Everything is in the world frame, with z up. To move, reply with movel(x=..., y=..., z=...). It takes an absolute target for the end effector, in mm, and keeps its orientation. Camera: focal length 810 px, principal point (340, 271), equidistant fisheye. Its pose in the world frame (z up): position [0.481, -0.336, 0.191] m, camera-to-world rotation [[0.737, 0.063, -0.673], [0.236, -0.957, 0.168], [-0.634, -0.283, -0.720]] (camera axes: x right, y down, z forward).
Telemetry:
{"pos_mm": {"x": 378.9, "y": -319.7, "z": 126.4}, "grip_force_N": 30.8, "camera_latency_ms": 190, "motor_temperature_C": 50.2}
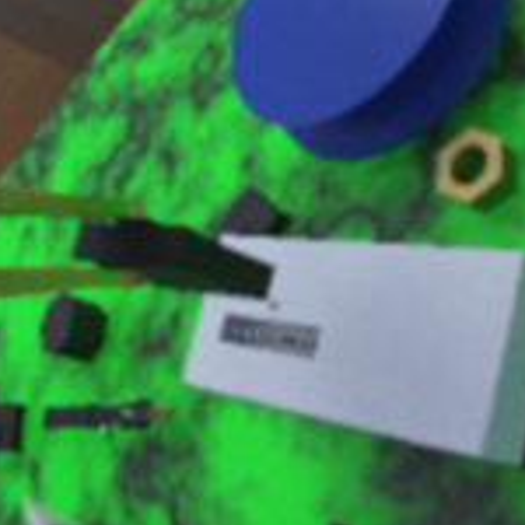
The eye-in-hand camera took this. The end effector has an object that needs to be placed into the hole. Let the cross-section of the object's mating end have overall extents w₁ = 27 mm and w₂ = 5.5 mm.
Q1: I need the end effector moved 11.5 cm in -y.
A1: movel(x=378.9, y=-434.7, z=126.4)
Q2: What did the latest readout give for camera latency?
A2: 190 ms
